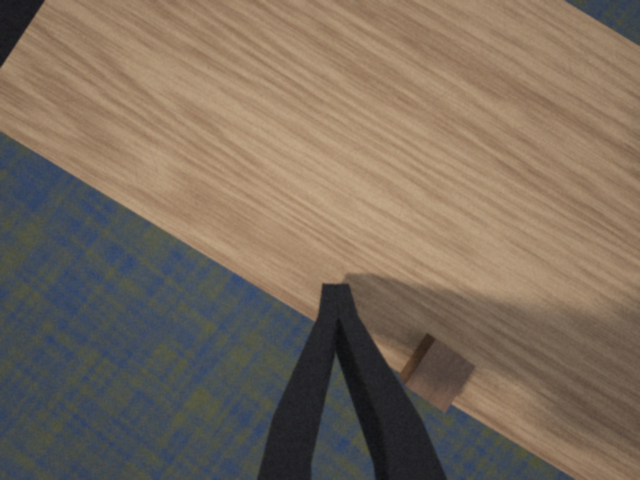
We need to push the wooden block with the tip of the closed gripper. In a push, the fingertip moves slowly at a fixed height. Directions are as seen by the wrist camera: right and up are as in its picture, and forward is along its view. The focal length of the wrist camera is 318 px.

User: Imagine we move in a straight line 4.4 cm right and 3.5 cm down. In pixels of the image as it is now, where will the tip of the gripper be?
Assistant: [426, 375]

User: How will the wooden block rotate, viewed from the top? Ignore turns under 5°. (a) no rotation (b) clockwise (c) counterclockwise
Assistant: c

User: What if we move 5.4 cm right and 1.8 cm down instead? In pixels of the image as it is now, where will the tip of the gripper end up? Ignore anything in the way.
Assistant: [448, 340]

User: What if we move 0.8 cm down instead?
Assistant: [334, 318]

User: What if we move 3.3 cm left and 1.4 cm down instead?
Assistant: [264, 332]
